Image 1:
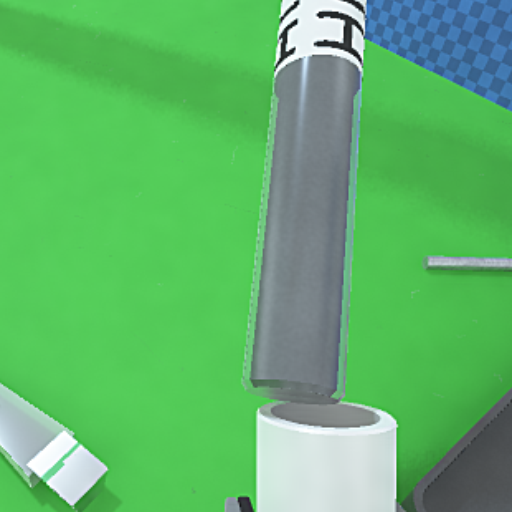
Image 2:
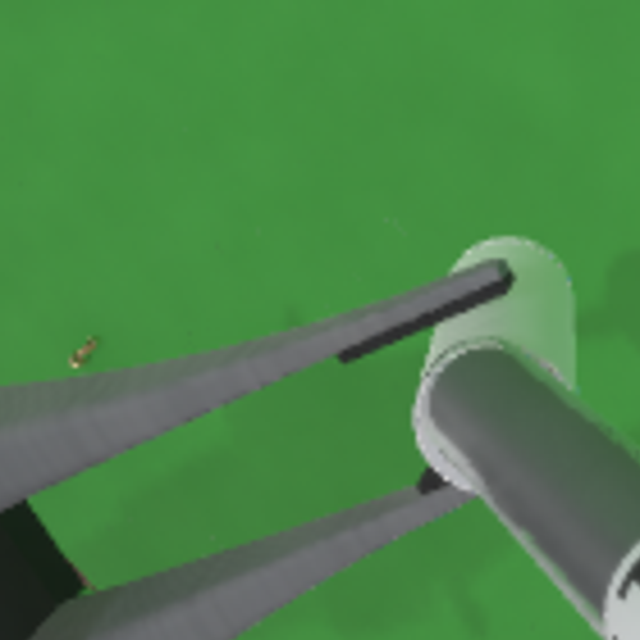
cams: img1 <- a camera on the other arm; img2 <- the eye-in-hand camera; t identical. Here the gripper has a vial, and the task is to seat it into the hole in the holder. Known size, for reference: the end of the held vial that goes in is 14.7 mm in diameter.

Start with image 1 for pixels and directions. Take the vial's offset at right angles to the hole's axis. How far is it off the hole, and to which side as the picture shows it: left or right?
4.6 mm to the left
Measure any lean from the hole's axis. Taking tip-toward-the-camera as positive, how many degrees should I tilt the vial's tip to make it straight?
-21 degrees
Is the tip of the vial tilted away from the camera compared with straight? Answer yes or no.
no
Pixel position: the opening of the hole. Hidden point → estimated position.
(323, 413)
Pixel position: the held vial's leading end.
(291, 396)
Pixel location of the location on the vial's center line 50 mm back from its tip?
(314, 107)
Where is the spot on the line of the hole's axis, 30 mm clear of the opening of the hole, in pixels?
(324, 209)
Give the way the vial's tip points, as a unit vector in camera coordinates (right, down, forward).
[-0.16, 0.95, -0.27]
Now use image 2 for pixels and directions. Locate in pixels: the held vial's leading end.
(476, 394)
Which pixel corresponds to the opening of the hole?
(495, 421)
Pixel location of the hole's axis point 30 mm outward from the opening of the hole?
(484, 528)
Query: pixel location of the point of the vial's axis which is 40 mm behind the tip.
(615, 530)
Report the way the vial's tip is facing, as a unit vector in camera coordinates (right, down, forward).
[-0.33, -0.25, 0.91]
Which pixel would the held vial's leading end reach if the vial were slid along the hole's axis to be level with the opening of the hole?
(478, 387)
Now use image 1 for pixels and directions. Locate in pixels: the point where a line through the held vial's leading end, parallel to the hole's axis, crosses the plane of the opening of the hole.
(291, 413)
